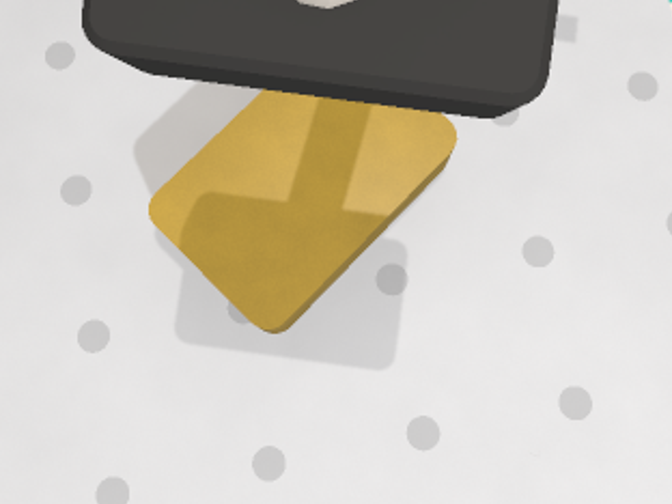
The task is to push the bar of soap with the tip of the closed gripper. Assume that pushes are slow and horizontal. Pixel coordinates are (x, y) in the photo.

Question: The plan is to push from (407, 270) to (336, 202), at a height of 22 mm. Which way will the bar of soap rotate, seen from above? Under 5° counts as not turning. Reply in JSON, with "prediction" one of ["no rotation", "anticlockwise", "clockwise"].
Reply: {"prediction": "no rotation"}
